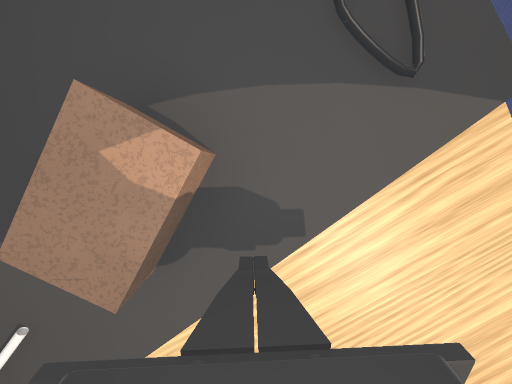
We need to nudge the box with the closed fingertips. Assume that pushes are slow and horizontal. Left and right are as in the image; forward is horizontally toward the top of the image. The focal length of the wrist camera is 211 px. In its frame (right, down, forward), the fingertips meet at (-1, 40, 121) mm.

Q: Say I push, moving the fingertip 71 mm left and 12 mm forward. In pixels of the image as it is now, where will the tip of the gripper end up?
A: (126, 242)

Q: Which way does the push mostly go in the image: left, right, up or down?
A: left

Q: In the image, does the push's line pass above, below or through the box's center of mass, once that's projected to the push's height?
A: Below it

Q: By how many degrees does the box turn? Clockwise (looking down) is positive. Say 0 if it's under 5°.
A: 30
